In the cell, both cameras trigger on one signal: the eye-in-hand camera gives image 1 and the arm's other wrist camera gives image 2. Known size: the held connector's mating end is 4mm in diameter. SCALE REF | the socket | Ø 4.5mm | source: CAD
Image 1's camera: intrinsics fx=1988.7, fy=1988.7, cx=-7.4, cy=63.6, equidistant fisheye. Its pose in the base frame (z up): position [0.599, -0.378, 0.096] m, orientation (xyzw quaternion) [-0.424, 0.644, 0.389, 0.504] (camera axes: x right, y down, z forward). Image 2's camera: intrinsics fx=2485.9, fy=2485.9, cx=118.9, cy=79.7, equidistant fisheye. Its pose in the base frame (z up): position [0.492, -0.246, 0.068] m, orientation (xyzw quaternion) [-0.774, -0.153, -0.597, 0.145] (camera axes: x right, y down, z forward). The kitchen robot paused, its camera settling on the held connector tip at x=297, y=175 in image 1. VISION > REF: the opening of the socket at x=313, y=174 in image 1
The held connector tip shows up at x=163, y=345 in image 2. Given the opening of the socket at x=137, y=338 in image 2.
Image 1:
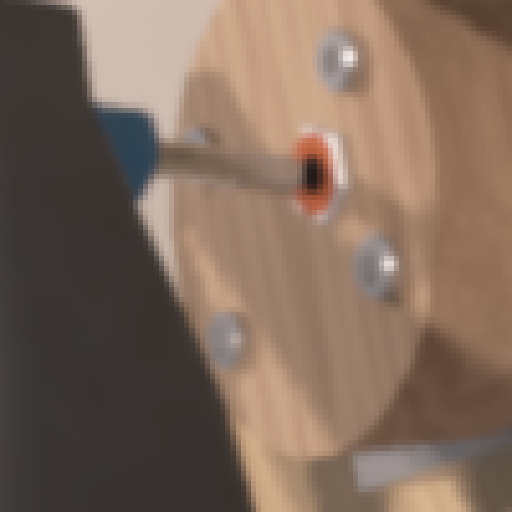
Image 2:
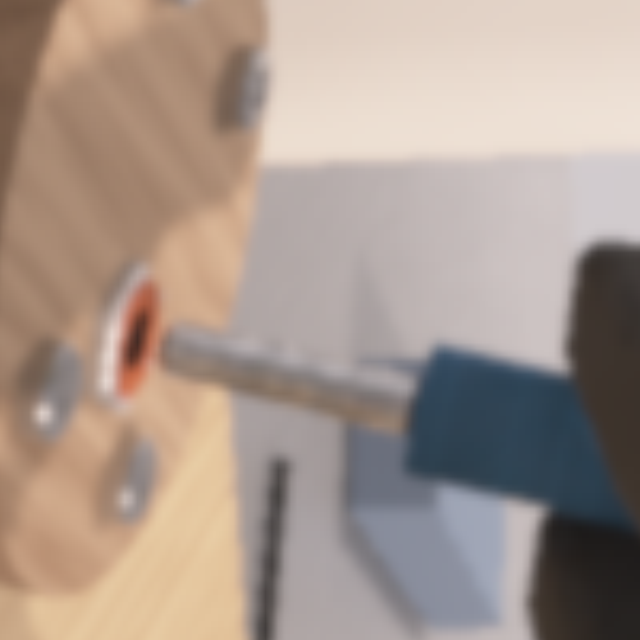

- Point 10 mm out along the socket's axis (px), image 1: x=228, y=176
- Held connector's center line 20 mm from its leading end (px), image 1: x=119, y=153
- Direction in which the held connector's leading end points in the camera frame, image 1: [0.93, 0.13, 0.35]
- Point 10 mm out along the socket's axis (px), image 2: x=275, y=368
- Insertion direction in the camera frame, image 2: [-0.93, -0.17, 0.33]
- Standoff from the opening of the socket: 2.0 mm
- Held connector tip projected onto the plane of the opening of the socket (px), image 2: x=136, y=339
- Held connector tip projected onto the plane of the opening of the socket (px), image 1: x=313, y=174
